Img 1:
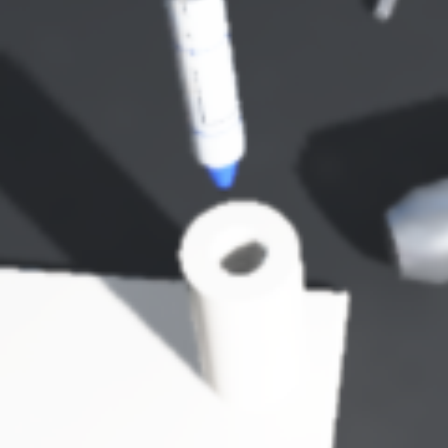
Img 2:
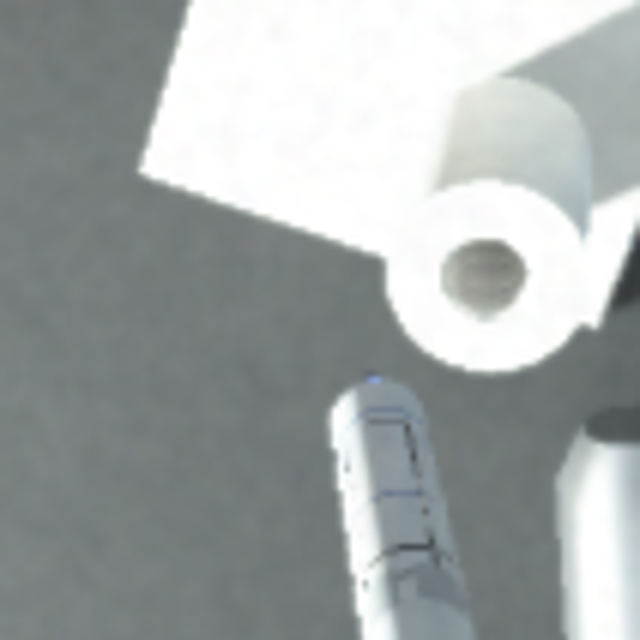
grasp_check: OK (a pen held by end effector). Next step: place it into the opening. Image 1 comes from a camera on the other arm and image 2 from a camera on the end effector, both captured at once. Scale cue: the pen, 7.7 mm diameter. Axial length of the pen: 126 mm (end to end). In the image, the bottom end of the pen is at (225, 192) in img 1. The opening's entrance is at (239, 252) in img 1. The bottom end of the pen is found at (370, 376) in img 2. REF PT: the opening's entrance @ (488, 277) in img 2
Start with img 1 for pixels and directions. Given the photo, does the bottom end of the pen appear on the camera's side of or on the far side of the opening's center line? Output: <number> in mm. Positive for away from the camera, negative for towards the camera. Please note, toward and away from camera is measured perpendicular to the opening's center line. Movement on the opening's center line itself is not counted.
-9.1
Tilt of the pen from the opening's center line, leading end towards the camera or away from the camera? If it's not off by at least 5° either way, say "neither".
Towards
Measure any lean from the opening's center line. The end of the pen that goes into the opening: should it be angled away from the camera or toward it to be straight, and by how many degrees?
Away from the camera, 9°
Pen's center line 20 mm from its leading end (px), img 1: (209, 97)
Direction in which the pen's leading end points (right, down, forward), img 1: [0.07, 0.52, 0.85]
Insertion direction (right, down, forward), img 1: [0.03, 0.38, 0.93]
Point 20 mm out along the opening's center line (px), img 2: (478, 351)
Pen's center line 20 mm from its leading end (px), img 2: (388, 470)
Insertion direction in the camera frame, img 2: [0.01, -0.40, 0.92]
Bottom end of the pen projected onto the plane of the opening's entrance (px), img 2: (399, 258)
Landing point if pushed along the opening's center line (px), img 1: (240, 298)
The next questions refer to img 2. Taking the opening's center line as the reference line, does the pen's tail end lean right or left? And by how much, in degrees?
9° right
